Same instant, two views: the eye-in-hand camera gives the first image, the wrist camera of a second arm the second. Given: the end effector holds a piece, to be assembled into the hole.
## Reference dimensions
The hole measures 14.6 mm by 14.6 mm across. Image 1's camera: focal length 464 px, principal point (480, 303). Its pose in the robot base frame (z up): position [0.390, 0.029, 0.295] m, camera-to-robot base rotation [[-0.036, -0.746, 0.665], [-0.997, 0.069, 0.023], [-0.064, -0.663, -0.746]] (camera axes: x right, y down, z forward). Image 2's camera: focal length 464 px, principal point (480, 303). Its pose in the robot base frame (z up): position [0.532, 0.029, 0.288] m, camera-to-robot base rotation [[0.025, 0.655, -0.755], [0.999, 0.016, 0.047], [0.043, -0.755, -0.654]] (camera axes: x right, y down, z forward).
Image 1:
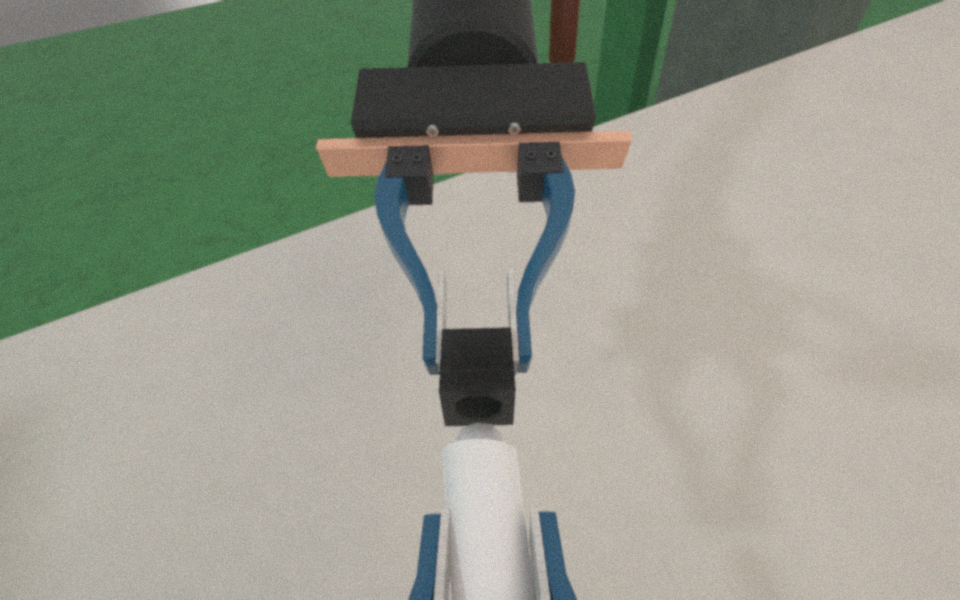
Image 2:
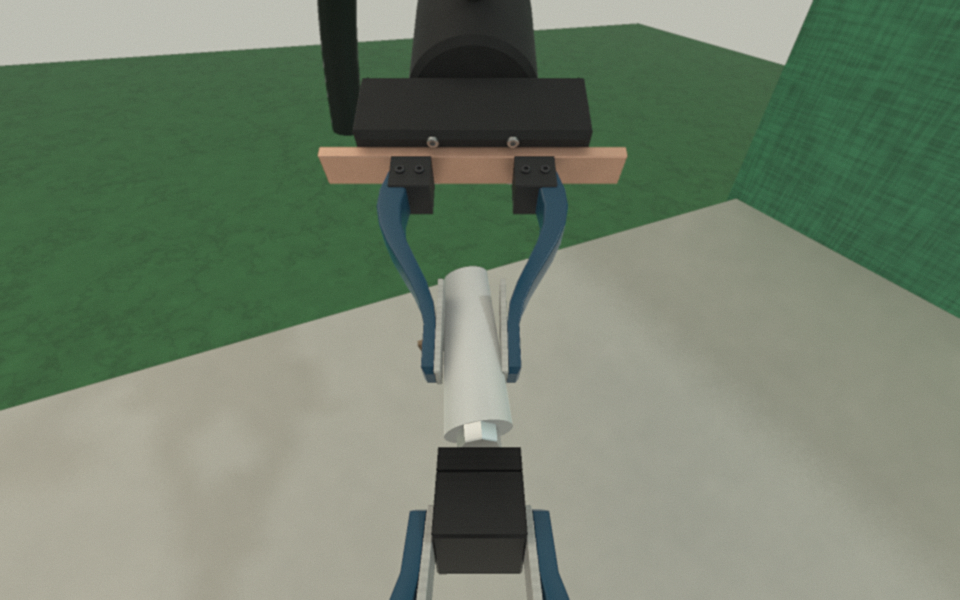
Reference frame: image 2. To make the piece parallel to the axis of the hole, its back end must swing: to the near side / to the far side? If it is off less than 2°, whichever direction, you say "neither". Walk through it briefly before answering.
Tip at (479, 449)
50 mm back along its center line: (469, 324)
If it were straight, that would be at (479, 335)
The difference has a component of 11.7 px to the near side
At about 1.91 px/mm, that's 11.7 / 1.91 = 6.1 mm
Its back end leans asin(6.1 / 50) = 7° that way, so its tip points to the far side
So: far side

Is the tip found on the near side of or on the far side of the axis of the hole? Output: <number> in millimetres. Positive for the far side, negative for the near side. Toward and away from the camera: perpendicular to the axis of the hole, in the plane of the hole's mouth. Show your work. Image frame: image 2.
Image 2: tip at (479, 449), hole at (479, 469)
Image 1: tip at (478, 434), hole at (478, 409)
Let g be the gap along the axis, d the offset away from image 2's camera, and s the offset to the right in image 2
s ≈ 0.1 mm
In image 2 it looks 5.8 mm out along the axis: 0.86 g - 0.51 d = 5.8
In image 1 it looks 7.5 mm out along the axis: 0.88 g + 0.47 d + 0.01 s = 7.5
Solving: g = 7.7 mm, d = 1.6 mm
So: 1.6

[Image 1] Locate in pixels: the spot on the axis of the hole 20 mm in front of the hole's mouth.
(478, 473)

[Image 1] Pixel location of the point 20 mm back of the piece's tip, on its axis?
(484, 499)

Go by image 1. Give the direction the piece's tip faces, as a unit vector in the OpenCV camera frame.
[-0.09, -0.67, 0.74]

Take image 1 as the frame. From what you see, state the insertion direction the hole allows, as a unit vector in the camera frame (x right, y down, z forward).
[-0.01, -0.76, 0.65]

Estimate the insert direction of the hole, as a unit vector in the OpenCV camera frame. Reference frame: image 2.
[0.00, 0.64, -0.77]

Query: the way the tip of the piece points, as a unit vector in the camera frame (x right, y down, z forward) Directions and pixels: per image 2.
[0.08, 0.73, -0.68]

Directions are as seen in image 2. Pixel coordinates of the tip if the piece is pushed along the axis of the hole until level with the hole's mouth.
(479, 472)

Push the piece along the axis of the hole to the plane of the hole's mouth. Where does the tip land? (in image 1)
(478, 411)
